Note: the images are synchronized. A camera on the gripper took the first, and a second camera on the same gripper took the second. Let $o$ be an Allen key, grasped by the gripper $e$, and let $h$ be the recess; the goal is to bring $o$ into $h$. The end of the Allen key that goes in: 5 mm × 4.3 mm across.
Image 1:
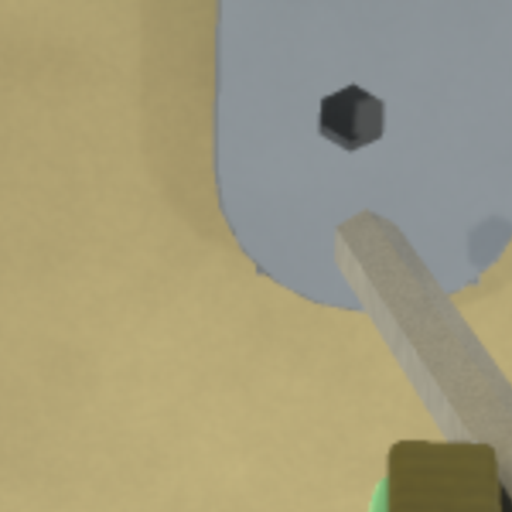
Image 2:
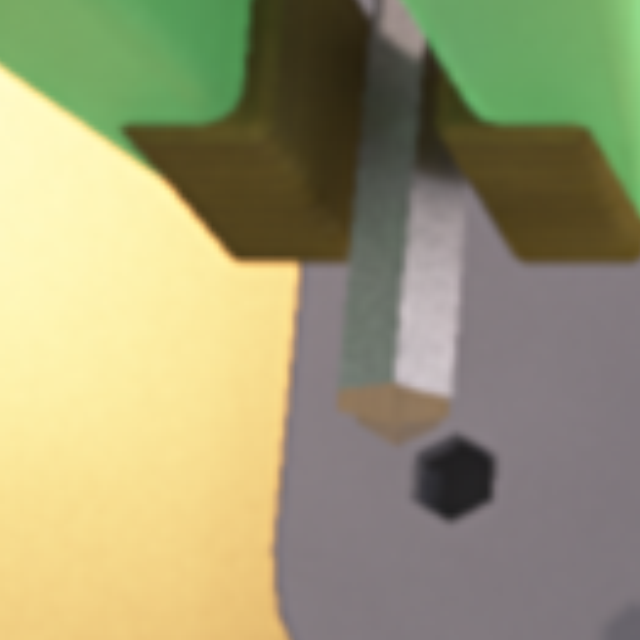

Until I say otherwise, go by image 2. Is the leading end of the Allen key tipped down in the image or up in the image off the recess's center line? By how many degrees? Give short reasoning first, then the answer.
Leading end at x=399, y=405
30 mm back along its center line: x=414, y=192
If it were straight, that would be at x=262, y=238
The difference has a component of 51.2 px up in the image
At about 20.52 px/mm, that's 51.2 / 20.52 = 2.5 mm
Its back end leans asin(2.5 / 30) = 5° that way, so its leading end points down in the image
Answer: down, 5°
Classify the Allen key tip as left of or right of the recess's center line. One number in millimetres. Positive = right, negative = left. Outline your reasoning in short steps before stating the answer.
Leading end at x=399, y=405, recess at x=453, y=477
Gap along the axis ≈ 20.9 mm
Pushed straight in, it lands at x=473, y=495
Its miss has a component of 20.6 px right
Scale that way ≈ 16.79 px/mm
Offset = 20.6 / 16.79 = 1.2 mm
Answer: 1.2
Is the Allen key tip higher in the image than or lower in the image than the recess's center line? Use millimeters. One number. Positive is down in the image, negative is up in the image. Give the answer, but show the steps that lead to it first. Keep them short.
Leading end at x=399, y=405, recess at x=453, y=477
Gap along the axis ≈ 20.9 mm
Pushed straight in, it lands at x=473, y=495
Its miss has a component of 17.8 px down in the image
Scale that way ≈ 16.31 px/mm
Offset = 17.8 / 16.31 = 1.1 mm
Answer: 1.1
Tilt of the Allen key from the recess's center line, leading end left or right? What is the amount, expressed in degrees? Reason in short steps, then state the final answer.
Leading end at x=399, y=405
30 mm back along its center line: x=414, y=192
If it were straight, that would be at x=262, y=238
The difference has a component of 143.8 px right
At about 21.66 px/mm, that's 143.8 / 21.66 = 6.6 mm
Its back end leans asin(6.6 / 30) = 13° that way, so its leading end points left
Answer: left, 13°
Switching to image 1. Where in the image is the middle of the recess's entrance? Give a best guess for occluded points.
x=351, y=118
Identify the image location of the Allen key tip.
x=364, y=241
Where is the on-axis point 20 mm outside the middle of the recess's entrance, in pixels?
x=347, y=221
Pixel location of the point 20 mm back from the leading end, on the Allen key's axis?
x=433, y=343
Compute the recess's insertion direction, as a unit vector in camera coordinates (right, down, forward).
[0.04, -0.43, 0.90]
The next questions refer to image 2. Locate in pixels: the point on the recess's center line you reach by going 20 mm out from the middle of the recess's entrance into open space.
x=381, y=390
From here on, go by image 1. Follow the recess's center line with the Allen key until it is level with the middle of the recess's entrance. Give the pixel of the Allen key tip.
x=367, y=132
